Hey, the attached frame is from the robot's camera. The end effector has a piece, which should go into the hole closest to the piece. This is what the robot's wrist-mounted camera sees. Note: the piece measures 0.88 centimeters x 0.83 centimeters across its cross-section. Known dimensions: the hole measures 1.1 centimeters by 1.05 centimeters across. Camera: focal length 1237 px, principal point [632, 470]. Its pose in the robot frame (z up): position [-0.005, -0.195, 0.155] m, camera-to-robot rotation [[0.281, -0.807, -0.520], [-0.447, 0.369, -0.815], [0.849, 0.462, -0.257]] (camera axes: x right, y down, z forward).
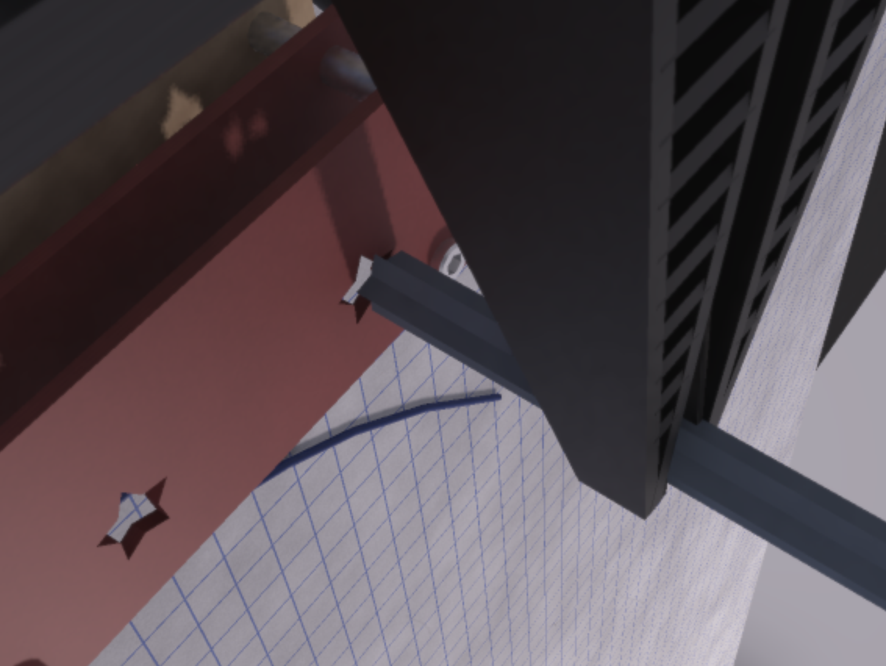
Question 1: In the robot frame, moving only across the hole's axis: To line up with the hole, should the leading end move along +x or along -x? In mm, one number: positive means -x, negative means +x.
0.7

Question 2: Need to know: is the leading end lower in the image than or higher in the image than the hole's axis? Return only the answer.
Higher

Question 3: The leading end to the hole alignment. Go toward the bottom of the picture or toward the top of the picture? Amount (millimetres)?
Down, 1.6 mm

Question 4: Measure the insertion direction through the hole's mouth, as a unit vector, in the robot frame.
[0.00, 0.00, -1.00]

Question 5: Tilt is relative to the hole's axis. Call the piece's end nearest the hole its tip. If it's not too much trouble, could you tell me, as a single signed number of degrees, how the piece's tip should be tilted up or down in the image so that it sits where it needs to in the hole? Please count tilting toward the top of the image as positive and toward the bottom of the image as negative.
-1.7°

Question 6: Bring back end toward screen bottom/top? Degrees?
Toward screen top, 1.7°

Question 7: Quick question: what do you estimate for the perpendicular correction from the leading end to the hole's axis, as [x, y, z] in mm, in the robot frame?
[-0.7, 2.0, 0.0]

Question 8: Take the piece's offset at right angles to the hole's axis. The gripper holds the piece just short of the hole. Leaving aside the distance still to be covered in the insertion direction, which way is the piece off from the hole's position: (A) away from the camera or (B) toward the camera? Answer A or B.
A

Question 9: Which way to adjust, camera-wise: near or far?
Near.

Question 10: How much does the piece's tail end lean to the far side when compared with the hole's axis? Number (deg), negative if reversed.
-3.2

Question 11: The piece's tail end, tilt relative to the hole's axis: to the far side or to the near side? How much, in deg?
Near side, 3.2°
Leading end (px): [381, 278]
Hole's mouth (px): [368, 285]
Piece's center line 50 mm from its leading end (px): [704, 464]

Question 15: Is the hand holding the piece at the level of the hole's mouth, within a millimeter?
Yes
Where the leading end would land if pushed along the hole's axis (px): [378, 277]
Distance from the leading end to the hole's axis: 2.1 mm
